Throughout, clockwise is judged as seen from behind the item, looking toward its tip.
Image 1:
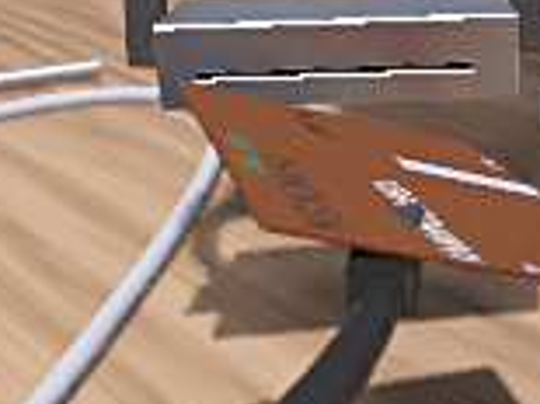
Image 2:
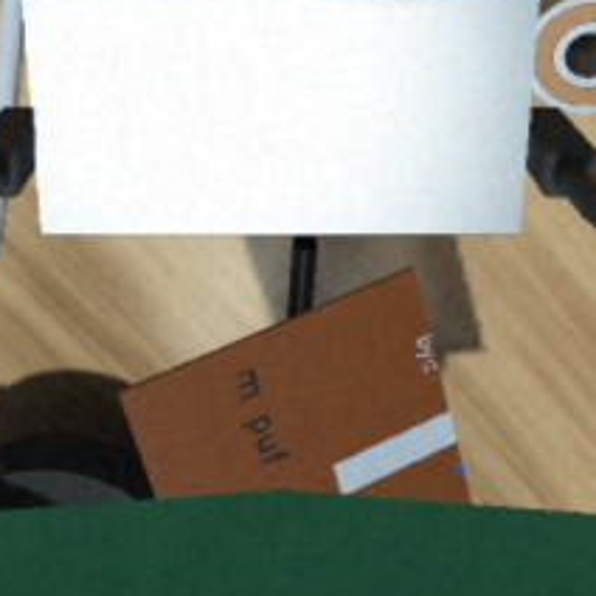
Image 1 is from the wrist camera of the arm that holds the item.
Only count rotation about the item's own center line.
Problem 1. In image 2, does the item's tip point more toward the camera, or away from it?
toward

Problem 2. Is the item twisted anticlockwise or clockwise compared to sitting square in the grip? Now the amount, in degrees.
clockwise, 17.8°
